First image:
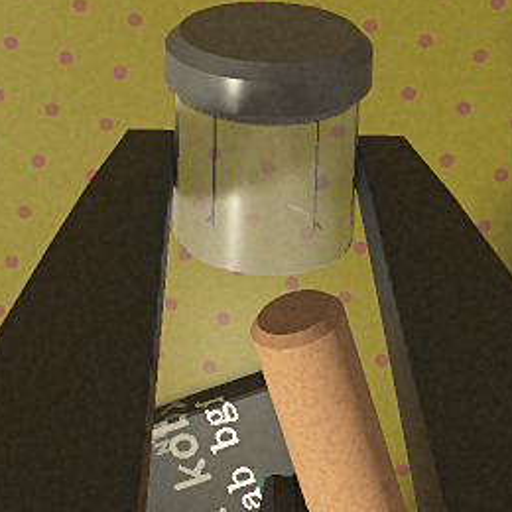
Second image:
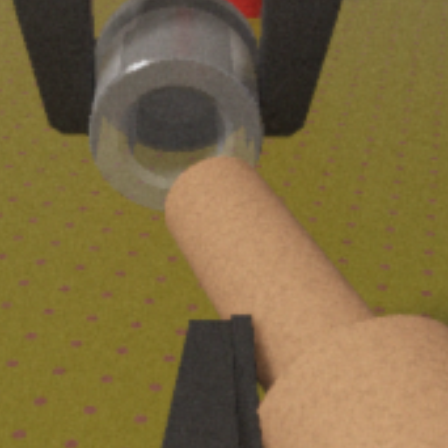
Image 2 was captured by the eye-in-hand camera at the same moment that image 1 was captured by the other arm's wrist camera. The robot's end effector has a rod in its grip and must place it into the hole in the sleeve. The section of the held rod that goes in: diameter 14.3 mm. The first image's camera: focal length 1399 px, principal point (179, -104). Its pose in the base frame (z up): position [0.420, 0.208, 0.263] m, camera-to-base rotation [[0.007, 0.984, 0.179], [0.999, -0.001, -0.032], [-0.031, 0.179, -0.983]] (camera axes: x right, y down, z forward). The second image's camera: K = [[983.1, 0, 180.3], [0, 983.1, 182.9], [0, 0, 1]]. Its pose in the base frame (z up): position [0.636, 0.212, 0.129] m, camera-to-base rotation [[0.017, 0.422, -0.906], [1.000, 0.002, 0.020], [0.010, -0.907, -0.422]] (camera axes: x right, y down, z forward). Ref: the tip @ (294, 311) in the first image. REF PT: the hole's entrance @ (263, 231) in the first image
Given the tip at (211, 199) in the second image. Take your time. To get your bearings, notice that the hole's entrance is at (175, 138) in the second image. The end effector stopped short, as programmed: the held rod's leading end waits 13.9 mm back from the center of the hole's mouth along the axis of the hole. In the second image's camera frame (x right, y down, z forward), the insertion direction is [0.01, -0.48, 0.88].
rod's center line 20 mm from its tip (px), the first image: (331, 427)
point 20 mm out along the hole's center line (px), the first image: (259, 355)
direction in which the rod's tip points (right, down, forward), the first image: [-0.29, -0.93, -0.22]
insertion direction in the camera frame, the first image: [0.01, -0.97, -0.25]
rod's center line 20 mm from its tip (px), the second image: (267, 278)
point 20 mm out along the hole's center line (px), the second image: (174, 207)
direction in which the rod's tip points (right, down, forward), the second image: [-0.30, -0.46, 0.84]
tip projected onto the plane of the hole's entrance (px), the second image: (209, 152)
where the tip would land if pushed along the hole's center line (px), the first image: (297, 224)

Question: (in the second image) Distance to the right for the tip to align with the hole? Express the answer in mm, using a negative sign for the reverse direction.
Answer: -5

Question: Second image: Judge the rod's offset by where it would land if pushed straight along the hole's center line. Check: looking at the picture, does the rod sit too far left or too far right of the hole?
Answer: Too far right

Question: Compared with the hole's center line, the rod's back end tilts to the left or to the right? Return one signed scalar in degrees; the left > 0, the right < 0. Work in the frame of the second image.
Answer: -18

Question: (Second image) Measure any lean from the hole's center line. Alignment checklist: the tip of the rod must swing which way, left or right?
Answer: right

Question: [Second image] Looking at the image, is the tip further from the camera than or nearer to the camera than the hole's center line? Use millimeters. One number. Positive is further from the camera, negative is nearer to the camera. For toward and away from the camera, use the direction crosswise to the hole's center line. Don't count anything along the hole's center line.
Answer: +2

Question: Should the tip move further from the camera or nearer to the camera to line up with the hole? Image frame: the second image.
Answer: nearer

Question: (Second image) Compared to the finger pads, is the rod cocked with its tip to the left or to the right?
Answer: left
